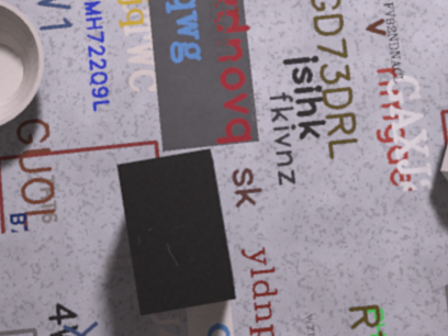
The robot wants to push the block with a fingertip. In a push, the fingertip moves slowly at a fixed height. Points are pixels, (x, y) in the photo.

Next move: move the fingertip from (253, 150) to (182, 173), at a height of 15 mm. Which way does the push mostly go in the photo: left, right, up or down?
left

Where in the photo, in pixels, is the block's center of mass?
(181, 228)

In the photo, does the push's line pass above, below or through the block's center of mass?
Above it

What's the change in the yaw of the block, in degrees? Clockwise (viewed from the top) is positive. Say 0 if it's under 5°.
-21
